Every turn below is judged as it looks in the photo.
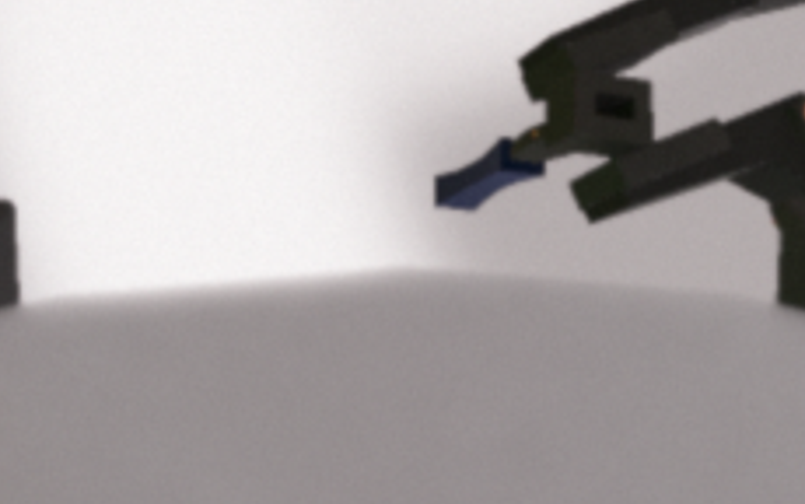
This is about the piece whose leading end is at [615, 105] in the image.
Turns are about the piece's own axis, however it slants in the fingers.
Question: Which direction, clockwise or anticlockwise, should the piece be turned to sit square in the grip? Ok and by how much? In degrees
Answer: Anticlockwise, 26°

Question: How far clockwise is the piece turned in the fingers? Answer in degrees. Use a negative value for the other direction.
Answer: 26
